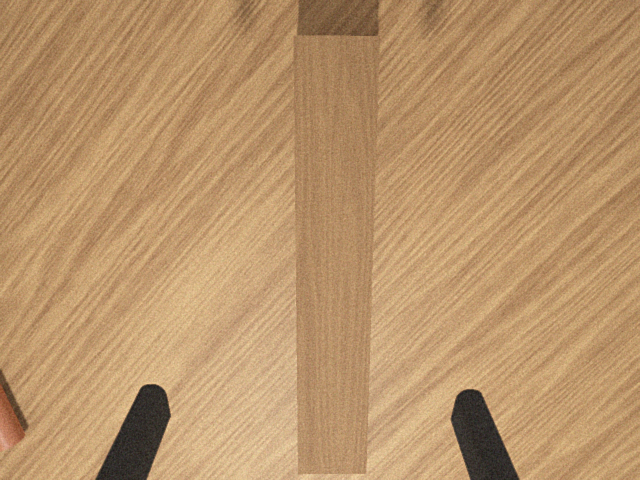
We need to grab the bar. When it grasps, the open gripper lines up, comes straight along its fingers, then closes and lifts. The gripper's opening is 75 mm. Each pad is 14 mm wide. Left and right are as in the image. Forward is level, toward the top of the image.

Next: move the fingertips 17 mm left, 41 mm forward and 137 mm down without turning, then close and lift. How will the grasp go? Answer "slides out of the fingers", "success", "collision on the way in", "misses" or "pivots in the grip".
collision on the way in

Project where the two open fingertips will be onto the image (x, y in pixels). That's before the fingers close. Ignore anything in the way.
[218, 193] and [350, 196]

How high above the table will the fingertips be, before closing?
7 mm

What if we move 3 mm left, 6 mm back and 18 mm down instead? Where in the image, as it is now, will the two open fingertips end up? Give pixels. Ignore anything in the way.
[182, 384] and [422, 388]
